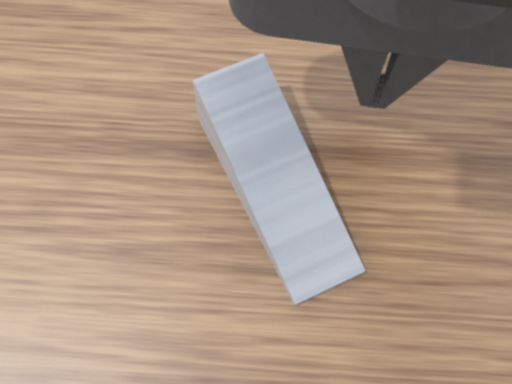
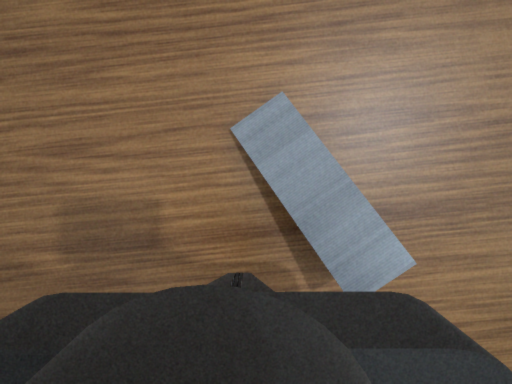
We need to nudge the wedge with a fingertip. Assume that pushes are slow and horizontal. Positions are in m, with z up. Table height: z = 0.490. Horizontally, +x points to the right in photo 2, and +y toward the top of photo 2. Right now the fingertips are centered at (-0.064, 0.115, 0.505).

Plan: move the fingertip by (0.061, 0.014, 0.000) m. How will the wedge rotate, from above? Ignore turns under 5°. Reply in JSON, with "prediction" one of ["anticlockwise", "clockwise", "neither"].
{"prediction": "anticlockwise"}

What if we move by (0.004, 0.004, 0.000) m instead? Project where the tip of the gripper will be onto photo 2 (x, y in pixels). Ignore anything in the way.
(247, 269)

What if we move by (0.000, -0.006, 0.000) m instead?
(239, 288)
